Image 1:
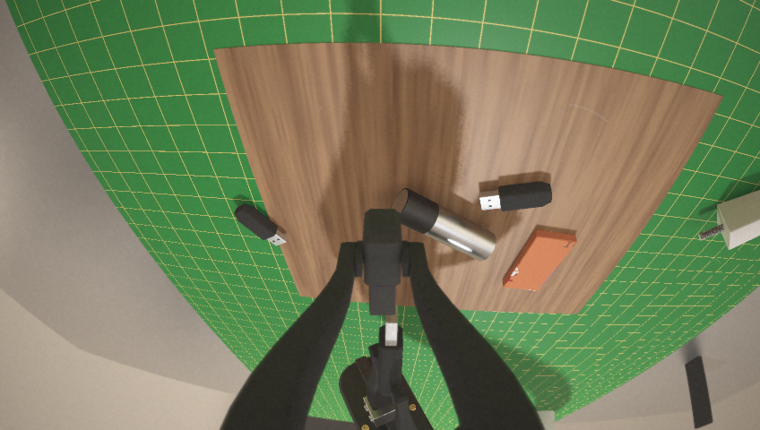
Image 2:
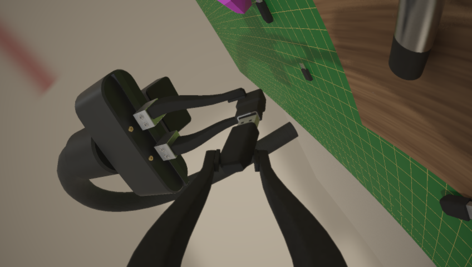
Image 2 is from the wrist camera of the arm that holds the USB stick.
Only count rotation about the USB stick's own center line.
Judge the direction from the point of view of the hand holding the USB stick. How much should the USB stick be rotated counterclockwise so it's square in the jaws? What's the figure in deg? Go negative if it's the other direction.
-25.8
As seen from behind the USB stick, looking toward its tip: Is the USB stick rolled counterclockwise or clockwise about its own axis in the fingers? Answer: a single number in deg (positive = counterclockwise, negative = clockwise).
25.8
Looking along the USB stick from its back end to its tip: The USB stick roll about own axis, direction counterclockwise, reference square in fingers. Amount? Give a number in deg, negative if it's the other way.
25.8
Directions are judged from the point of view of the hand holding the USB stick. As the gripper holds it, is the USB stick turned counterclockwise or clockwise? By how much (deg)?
Counterclockwise, 25.8 degrees
